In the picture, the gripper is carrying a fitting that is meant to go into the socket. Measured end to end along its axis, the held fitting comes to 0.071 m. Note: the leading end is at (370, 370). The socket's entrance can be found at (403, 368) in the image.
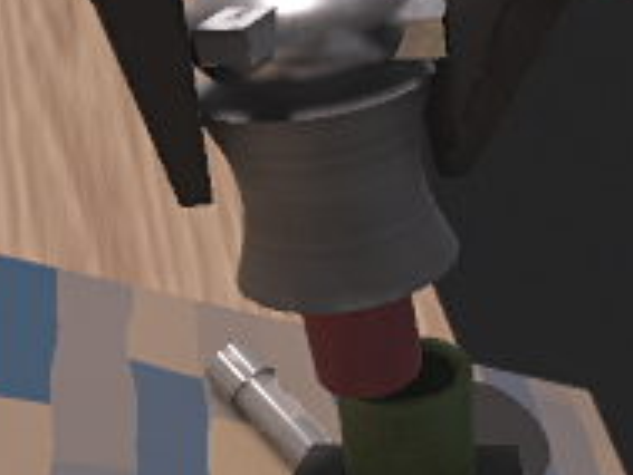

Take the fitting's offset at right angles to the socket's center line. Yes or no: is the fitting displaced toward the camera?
Yes

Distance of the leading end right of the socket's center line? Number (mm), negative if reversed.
-5

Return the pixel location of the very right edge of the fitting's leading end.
(420, 362)

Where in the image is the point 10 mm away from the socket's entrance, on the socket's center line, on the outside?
(399, 308)

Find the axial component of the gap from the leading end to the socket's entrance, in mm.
2 mm

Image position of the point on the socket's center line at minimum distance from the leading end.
(402, 355)

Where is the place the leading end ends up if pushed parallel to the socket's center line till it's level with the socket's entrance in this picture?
(371, 383)

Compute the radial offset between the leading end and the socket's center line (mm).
6 mm
